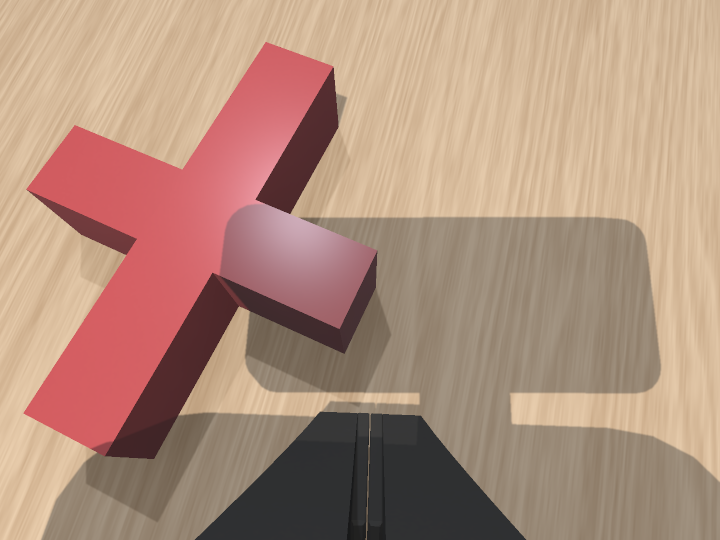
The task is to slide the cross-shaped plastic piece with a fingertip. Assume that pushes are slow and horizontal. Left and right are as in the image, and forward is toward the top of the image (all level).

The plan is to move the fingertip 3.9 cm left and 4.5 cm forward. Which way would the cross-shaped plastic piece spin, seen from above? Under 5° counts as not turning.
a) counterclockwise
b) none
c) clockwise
b
